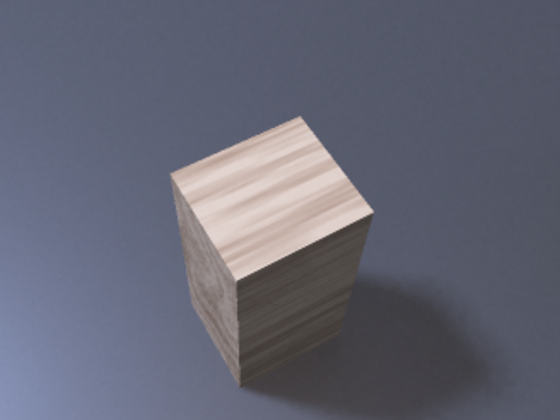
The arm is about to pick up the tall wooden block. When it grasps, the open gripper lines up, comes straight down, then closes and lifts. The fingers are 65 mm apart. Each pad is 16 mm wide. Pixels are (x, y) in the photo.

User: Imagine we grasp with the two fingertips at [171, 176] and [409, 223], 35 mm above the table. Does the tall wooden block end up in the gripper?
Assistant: No.
